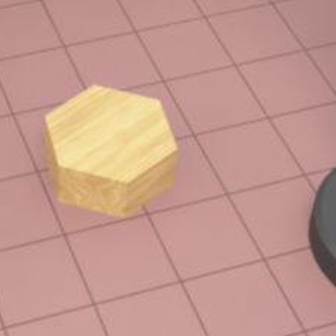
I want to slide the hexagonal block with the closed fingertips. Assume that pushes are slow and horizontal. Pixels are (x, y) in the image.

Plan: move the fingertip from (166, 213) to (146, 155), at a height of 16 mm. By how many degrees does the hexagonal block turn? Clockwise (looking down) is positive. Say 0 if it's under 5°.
-16
